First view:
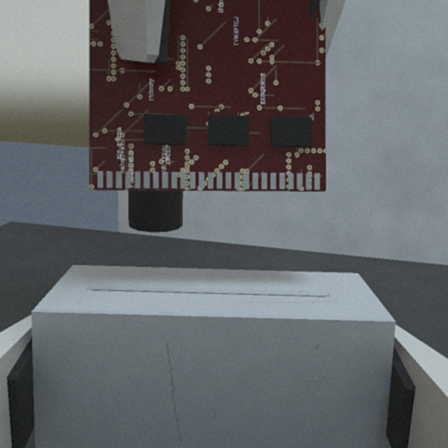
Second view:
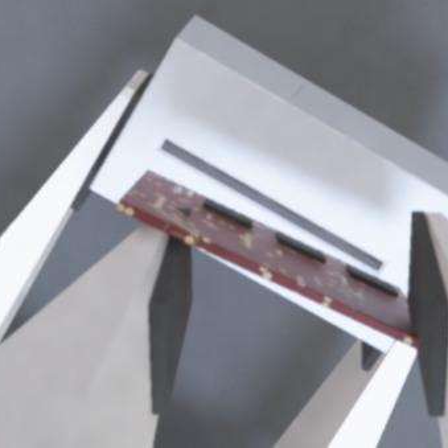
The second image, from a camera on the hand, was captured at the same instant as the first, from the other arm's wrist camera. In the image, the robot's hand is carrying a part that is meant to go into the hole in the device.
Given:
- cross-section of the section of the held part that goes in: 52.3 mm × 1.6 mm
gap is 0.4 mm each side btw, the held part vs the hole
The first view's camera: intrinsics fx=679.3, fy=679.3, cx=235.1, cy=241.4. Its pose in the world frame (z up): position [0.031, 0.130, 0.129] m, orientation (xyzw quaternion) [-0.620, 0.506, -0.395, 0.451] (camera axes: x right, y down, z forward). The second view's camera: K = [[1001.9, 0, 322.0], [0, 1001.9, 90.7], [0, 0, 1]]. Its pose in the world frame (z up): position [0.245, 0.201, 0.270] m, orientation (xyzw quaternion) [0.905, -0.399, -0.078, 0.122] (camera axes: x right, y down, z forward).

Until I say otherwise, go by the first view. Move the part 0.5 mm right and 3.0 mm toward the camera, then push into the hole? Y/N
No. Tilt the part's tail end 12° toward the camera, pivoting on its leading end. Roll it 5° clockwise, as seen from its tail end. Then make that move, and guide it straight in.

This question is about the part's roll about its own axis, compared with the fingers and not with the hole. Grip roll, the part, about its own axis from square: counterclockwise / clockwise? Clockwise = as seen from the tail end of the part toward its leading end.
clockwise

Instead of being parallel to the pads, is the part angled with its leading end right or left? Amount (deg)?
4° left
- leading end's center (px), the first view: (209, 190)
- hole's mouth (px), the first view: (209, 291)
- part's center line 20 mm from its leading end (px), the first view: (209, 100)
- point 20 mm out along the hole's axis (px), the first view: (211, 203)
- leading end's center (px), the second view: (273, 232)
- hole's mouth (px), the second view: (273, 207)
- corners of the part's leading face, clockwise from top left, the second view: (151, 170), (396, 285), (392, 292), (147, 178)
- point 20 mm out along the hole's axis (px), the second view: (268, 242)
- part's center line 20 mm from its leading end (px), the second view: (277, 251)
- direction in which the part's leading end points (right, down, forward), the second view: [-0.08, -0.02, 1.00]
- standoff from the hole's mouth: 22.3 mm
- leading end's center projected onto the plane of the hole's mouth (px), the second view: (278, 194)
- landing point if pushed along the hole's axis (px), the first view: (206, 287)

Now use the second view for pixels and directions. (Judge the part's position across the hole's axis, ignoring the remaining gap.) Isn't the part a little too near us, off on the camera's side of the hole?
Yes

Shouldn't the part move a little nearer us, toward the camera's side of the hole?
No
